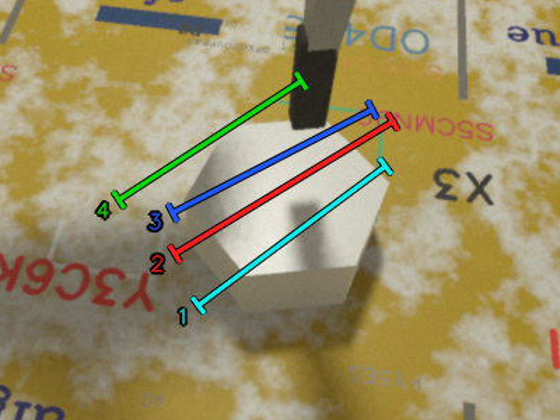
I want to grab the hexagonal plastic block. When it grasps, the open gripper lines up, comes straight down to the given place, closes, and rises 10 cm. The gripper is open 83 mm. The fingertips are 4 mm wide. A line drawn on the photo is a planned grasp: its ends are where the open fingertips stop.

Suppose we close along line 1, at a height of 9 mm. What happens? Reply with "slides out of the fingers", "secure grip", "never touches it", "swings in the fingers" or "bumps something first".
secure grip
